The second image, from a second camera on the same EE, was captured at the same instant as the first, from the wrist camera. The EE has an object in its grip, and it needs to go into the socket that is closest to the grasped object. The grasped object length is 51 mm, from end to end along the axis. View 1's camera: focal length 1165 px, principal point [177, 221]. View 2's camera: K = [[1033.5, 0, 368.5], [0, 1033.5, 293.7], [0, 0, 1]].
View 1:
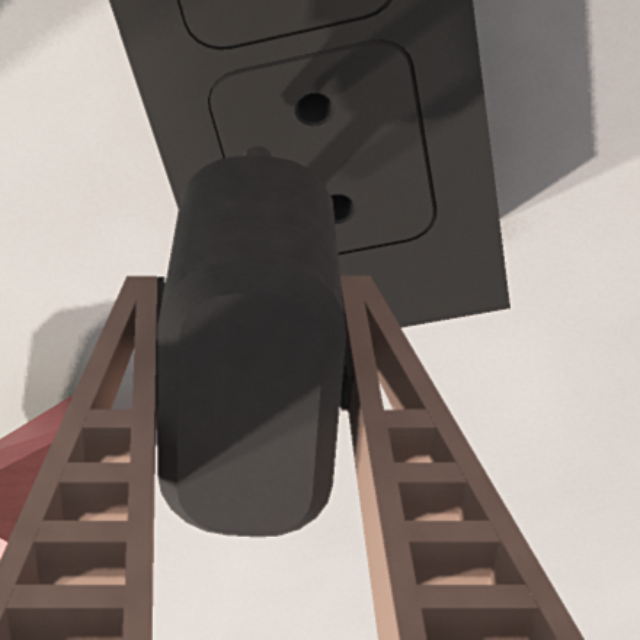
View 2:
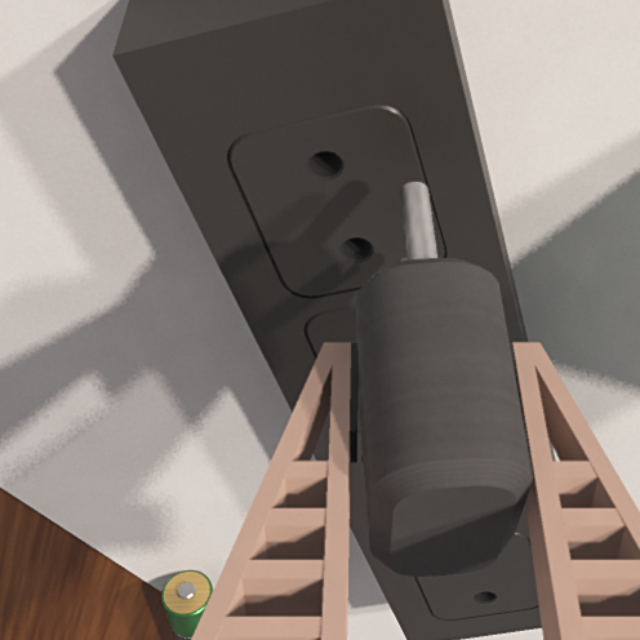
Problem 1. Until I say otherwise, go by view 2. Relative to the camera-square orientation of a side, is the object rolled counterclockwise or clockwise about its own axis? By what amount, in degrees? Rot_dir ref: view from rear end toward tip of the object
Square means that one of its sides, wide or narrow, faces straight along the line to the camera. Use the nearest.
7° clockwise

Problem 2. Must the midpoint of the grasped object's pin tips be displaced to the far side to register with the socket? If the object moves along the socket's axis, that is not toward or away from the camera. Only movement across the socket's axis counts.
yes

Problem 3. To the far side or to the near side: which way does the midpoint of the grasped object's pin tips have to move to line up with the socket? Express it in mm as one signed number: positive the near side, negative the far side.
-3.6

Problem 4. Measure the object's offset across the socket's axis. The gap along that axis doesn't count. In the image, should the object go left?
Yes

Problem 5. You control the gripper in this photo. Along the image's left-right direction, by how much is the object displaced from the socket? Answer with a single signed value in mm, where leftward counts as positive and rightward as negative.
-11.1 mm

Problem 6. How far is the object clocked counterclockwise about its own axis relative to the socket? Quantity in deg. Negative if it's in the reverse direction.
-15

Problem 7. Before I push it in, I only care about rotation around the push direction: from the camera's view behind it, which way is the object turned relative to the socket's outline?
Clockwise

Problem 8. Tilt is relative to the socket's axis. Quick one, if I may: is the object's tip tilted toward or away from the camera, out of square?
Toward

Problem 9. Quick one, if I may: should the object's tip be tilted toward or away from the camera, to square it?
Away

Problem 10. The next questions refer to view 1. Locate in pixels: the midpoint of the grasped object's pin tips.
[255, 217]

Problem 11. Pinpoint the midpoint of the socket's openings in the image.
[326, 160]

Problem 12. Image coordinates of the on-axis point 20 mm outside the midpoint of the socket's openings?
[338, 242]

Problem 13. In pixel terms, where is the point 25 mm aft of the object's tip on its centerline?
[252, 302]

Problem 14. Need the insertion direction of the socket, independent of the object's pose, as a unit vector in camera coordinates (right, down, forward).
[0.02, -0.61, 0.79]

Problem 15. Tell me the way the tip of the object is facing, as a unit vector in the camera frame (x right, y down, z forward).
[0.08, -0.44, 0.90]

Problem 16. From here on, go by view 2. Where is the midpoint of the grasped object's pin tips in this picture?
[410, 227]

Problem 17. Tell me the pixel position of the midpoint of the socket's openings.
[341, 209]

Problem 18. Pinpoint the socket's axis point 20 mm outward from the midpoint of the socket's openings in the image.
[341, 293]

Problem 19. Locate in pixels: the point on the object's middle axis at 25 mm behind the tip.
[427, 363]

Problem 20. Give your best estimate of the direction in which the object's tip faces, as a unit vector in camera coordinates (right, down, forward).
[-0.08, -0.83, 0.56]

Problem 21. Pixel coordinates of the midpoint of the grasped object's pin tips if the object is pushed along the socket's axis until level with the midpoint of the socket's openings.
[408, 190]

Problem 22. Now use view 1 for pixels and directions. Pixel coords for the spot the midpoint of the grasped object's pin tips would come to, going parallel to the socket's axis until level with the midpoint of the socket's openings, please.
[253, 181]

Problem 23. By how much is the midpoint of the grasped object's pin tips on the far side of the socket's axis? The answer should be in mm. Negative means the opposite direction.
+2.4
